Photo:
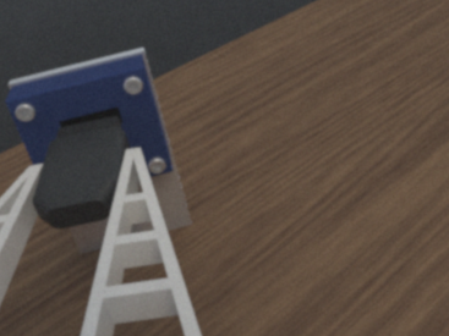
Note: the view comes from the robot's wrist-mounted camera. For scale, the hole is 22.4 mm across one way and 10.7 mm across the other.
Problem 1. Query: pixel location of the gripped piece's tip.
[92, 132]

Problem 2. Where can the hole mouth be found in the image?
[92, 126]

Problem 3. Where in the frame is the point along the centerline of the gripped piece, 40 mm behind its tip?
[79, 205]

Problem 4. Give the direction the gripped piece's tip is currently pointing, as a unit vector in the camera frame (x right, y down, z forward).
[-0.09, -0.51, 0.86]

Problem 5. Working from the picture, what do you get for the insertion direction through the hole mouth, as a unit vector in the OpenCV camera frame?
[-0.15, -0.44, 0.88]

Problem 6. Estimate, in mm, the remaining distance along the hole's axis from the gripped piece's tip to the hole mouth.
4.5 mm

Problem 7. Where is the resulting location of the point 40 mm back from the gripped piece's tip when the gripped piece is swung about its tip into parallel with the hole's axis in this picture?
[87, 197]

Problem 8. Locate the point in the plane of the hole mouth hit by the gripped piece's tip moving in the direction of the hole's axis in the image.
[92, 126]

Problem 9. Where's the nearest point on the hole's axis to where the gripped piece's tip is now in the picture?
[92, 132]

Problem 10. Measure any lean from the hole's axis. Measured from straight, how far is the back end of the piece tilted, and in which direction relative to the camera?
4.5°, away from the camera

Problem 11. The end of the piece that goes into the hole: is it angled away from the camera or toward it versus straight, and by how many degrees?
Toward the camera, 4.5°

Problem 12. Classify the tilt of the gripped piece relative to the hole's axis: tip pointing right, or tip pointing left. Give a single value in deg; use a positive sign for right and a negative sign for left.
3.1

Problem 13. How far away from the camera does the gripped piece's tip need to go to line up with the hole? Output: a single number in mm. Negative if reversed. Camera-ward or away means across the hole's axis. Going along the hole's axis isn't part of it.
-0.2
